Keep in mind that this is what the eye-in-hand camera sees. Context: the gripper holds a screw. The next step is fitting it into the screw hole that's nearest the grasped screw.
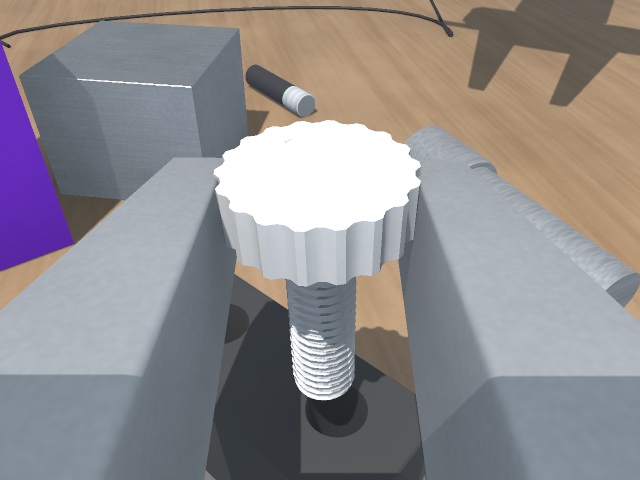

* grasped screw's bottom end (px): (324, 375)
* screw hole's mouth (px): (336, 408)
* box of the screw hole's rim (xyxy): [305, 382, 368, 437]
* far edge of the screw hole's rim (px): (337, 382)
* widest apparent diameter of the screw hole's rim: 63 px
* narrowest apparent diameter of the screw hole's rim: 55 px
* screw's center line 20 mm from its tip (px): (321, 288)
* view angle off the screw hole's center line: 34 deg
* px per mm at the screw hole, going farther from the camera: 5.2
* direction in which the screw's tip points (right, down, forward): [0.02, 0.77, 0.64]
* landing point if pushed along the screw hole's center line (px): (323, 396)
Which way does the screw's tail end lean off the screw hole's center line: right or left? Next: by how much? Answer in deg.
2 deg left
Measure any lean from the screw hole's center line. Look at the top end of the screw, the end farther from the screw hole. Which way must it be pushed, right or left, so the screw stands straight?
Right
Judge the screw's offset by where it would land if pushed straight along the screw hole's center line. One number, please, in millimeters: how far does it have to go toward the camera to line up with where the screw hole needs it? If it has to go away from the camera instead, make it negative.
+2 mm
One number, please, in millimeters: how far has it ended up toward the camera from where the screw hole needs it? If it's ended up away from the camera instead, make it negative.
-2 mm
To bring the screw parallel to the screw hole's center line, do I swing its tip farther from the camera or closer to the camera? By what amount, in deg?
1 deg closer
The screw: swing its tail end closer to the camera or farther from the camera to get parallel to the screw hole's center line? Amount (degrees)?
1 deg farther
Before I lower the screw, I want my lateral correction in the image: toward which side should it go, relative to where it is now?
The right.
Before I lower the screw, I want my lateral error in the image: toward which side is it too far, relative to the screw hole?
The left.
